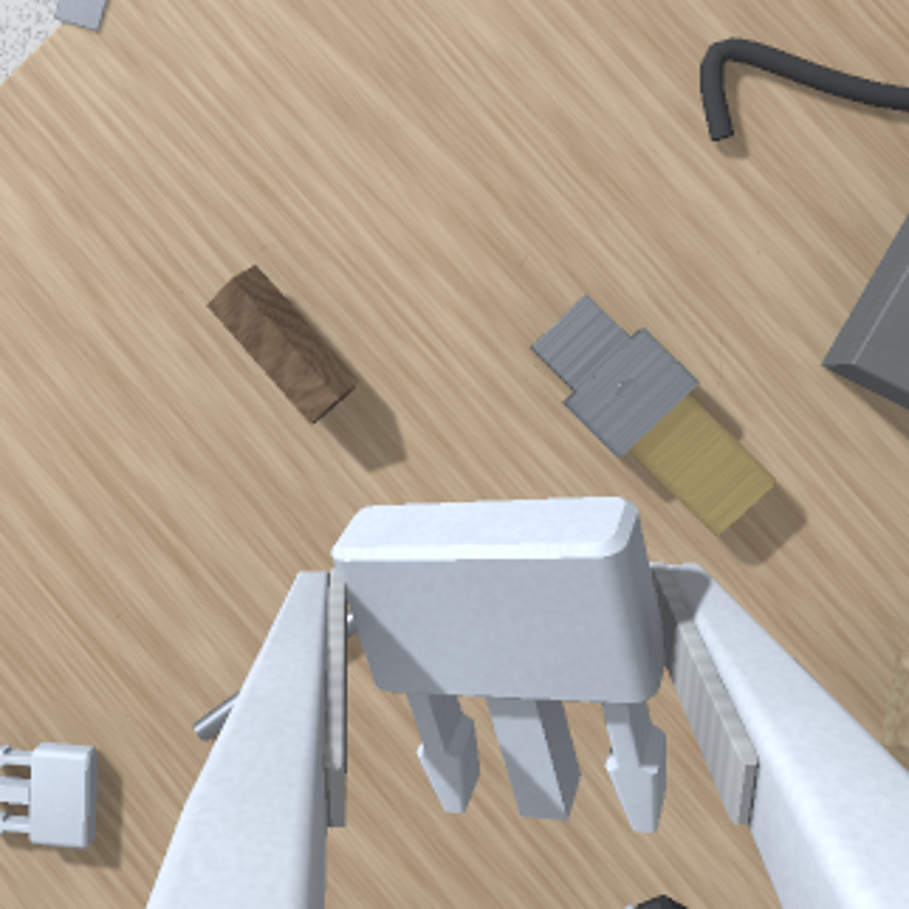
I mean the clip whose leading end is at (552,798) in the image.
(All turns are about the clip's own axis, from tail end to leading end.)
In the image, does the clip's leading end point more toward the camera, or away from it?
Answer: away

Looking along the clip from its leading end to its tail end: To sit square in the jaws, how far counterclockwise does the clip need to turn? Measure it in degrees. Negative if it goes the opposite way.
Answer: -22

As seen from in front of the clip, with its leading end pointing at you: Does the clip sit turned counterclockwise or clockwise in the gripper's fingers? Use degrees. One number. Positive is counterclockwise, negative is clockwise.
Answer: 22

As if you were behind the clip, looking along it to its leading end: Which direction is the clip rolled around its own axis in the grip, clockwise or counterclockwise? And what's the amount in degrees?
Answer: clockwise, 22°
